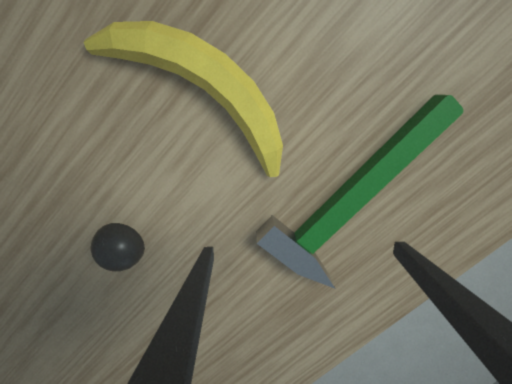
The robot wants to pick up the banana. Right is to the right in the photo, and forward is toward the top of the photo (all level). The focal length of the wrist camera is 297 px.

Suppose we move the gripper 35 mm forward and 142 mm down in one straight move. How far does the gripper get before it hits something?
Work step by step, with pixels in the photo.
Path of the gripper's tip: (304, 249) to (275, 123)
Height above the table: 132 mm to -9 mm
After 137 mm, a finger hits the table at (324, 130).
Answer: About 137 mm

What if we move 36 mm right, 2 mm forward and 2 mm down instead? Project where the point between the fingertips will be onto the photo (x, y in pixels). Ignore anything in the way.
(387, 242)

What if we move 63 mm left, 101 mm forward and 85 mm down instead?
(176, 18)

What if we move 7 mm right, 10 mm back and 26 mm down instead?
(307, 239)

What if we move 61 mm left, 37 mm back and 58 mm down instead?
(190, 252)
